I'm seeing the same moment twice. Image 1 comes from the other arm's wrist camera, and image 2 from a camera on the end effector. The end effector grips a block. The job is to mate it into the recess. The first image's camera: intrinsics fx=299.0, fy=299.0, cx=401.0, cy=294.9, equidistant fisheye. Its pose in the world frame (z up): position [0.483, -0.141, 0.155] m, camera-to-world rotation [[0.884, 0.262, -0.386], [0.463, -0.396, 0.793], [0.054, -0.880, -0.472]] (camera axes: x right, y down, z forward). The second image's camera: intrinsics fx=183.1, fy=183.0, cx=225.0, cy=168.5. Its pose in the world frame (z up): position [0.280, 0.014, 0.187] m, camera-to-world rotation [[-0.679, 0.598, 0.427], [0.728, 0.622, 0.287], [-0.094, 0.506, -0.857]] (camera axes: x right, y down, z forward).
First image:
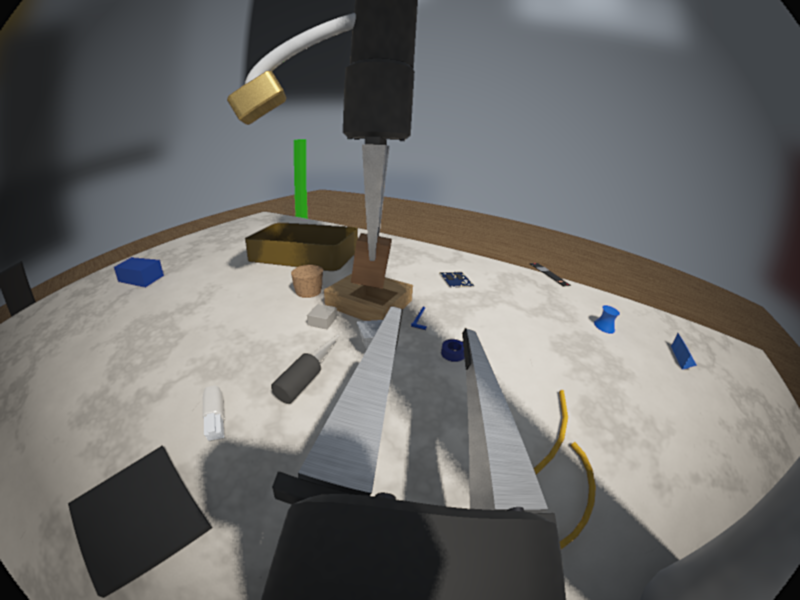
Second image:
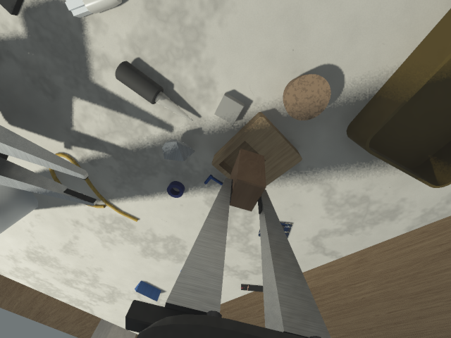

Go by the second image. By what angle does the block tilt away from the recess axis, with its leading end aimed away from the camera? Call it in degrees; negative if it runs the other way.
-8
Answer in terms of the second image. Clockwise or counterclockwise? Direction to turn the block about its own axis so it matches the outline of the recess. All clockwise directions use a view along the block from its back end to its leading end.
clockwise
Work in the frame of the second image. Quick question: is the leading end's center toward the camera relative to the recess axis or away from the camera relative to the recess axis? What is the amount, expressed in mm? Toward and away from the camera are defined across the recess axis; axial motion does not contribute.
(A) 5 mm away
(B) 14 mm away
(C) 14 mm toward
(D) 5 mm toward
D
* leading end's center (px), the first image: (367, 281)
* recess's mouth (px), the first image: (373, 293)
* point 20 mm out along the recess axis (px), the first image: (374, 275)
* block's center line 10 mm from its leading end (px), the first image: (369, 271)
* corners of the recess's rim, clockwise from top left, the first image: (348, 294), (366, 283), (398, 292), (382, 305)
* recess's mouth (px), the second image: (241, 162)
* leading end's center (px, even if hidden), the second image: (246, 164)
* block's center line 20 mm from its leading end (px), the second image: (246, 177)
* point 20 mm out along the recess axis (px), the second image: (241, 172)
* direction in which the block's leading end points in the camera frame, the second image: [0.13, -0.62, 0.77]
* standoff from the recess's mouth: 12 mm
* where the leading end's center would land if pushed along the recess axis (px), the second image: (246, 158)
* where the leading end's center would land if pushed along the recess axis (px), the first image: (367, 291)
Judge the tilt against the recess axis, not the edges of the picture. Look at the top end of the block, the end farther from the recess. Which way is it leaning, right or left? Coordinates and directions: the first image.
Right
